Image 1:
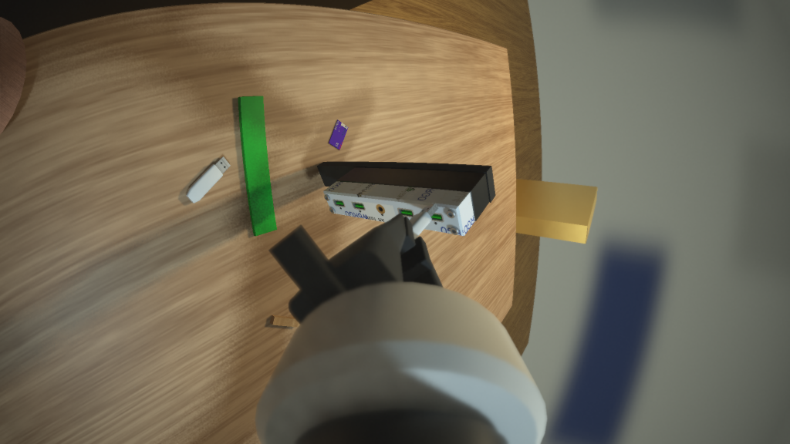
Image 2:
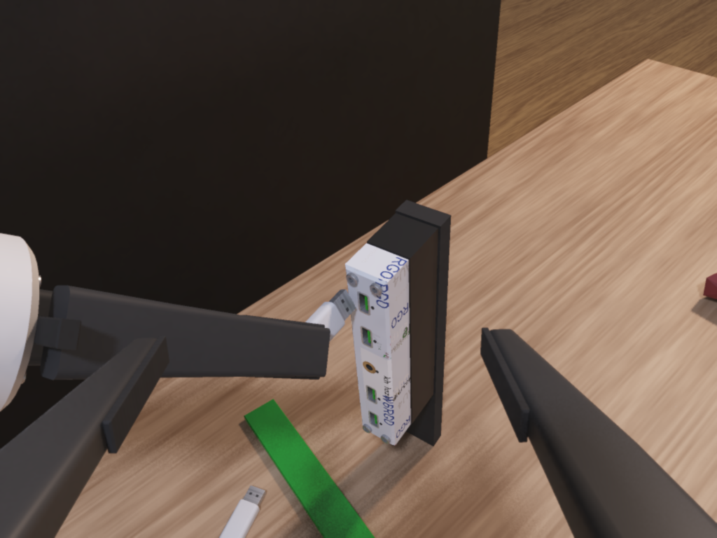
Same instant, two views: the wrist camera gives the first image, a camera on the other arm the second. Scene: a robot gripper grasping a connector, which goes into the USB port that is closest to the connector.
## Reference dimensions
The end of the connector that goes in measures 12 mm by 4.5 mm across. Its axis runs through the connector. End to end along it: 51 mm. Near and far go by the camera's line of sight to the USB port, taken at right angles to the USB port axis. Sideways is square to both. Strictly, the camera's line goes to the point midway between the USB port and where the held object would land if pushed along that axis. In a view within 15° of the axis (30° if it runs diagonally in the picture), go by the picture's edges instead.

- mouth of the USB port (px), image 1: (434, 216)
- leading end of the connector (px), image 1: (431, 207)
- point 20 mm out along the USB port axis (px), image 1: (419, 233)
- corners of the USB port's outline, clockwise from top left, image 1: (426, 212), (441, 214), (442, 221), (427, 218)
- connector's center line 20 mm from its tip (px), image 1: (416, 224)
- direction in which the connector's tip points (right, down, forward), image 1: [0.56, -0.58, 0.59]
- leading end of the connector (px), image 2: (348, 298)
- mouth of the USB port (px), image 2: (363, 303)
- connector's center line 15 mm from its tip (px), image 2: (331, 317)
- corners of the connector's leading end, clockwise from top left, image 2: (340, 289), (346, 289), (356, 307), (350, 307)
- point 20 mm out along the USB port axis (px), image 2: (340, 328)
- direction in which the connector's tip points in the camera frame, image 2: [0.55, -0.58, 0.60]
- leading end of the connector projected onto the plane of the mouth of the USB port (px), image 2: (350, 296)
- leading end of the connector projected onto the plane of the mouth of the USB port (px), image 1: (432, 206)
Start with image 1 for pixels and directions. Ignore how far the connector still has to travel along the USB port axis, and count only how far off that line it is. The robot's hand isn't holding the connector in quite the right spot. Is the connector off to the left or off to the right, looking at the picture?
It's off to the left.
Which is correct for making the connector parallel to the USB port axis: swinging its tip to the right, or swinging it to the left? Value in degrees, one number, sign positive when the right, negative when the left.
+1
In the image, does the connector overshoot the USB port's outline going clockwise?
No.
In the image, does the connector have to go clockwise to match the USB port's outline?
Yes.
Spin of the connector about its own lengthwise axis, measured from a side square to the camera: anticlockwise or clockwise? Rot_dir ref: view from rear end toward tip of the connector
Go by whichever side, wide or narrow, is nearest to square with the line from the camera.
clockwise
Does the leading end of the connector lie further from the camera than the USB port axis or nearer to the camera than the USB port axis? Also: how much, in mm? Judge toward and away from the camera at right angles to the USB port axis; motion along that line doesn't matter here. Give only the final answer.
nearer, 6 mm
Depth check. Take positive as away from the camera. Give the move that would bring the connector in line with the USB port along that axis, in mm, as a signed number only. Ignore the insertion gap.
+6
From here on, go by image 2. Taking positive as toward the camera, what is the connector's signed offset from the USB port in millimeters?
-4 mm
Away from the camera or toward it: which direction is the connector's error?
Away from the camera.
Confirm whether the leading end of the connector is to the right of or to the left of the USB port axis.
left
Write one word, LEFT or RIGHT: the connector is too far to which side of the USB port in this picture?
LEFT
